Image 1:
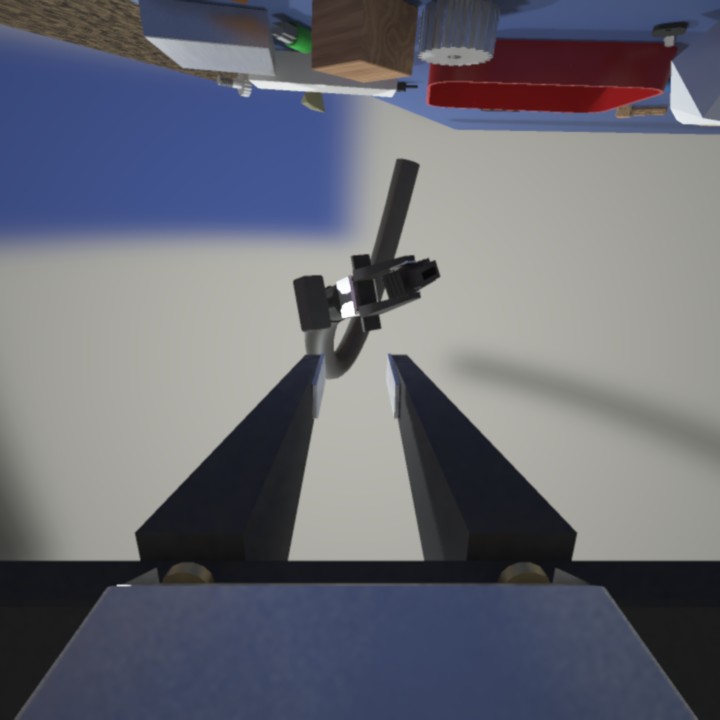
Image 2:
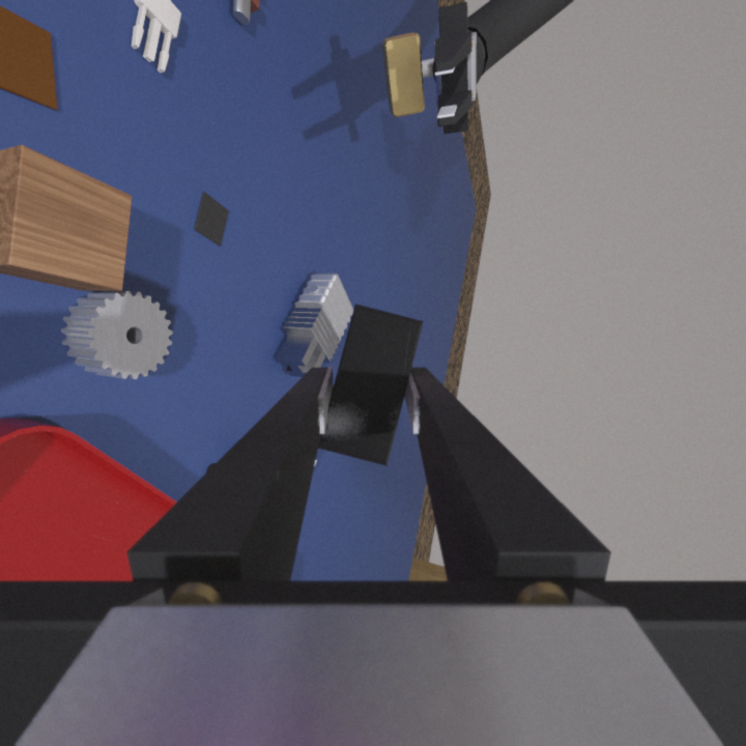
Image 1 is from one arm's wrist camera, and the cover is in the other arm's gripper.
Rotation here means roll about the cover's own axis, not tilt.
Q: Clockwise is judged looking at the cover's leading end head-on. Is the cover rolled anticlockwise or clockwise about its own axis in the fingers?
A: Anticlockwise

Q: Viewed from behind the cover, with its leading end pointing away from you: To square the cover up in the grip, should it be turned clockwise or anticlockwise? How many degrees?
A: 15° anticlockwise
